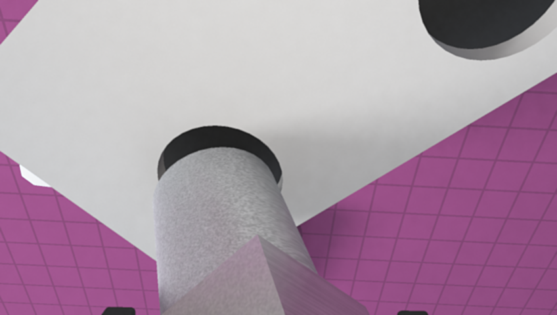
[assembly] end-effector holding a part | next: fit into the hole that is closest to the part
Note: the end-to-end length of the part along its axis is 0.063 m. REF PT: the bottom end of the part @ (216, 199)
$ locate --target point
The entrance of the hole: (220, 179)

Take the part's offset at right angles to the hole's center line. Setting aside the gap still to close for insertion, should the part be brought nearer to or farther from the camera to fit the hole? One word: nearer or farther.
nearer
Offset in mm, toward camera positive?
-1 mm
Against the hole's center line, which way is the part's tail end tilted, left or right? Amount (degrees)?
16.2° right
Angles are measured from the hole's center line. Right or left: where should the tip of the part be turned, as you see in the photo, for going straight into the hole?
right
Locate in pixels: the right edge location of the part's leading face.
(274, 200)
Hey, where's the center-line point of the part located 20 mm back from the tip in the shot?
(230, 255)
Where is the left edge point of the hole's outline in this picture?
(157, 167)
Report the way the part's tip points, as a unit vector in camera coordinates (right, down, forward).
[-0.27, -0.54, 0.79]
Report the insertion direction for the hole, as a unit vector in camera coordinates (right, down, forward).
[0.01, -0.56, 0.83]
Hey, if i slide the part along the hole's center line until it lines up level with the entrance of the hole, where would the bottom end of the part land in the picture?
(219, 183)
